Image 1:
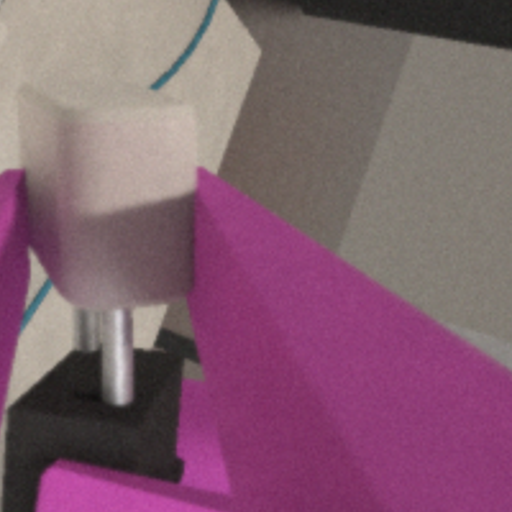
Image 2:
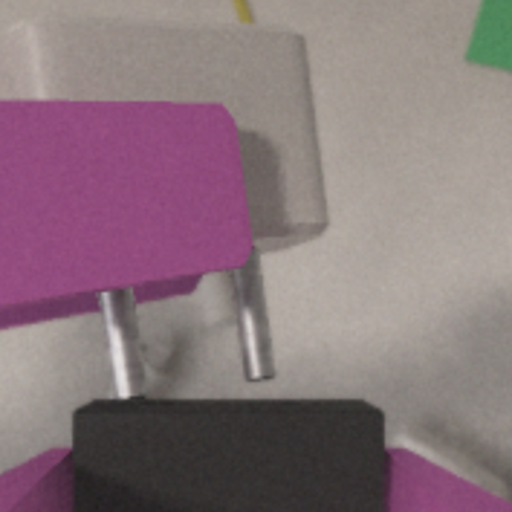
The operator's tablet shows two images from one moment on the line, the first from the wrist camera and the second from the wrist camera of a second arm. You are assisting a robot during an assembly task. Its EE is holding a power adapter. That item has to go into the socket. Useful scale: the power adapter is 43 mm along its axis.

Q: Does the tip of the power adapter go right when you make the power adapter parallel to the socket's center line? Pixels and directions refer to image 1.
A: No

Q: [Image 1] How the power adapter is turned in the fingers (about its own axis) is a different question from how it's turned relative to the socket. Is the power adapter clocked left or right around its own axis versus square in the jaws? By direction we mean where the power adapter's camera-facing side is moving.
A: Right

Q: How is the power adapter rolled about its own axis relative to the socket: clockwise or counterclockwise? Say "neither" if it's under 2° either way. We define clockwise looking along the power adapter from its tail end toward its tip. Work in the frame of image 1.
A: Counterclockwise

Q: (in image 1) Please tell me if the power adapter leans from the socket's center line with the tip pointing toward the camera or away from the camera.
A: Away

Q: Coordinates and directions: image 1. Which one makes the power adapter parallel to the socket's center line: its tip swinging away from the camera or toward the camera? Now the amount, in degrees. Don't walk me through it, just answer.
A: Toward, 7°

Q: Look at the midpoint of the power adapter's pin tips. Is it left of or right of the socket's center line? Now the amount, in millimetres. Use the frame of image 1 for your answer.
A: Left, 0.8 mm

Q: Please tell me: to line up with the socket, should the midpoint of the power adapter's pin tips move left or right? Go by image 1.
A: Right

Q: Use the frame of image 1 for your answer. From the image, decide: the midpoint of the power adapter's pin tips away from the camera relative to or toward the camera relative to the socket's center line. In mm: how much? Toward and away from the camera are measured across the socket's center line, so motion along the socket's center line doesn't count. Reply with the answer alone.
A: Toward, 3.8 mm

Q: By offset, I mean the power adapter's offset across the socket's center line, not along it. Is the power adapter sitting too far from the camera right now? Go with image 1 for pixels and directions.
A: No
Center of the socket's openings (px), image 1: [106, 376]
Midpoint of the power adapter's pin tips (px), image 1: [101, 373]
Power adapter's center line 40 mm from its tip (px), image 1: [97, 114]
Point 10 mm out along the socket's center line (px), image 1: [110, 315]
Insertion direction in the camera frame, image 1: [-0.07, 0.99, 0.12]
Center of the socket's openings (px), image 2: [228, 403]
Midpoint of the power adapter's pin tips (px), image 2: [198, 390]
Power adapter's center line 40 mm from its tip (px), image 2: [151, 71]
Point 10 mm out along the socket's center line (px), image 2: [228, 325]
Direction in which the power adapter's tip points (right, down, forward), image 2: [0.14, 0.98, 0.12]
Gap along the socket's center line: 1.7 mm
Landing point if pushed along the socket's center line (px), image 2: [198, 403]
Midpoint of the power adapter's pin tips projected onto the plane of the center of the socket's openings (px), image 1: [100, 384]

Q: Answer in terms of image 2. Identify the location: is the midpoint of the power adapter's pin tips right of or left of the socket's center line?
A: Left

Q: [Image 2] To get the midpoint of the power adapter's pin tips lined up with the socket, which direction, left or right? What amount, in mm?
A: Right, 3.9 mm
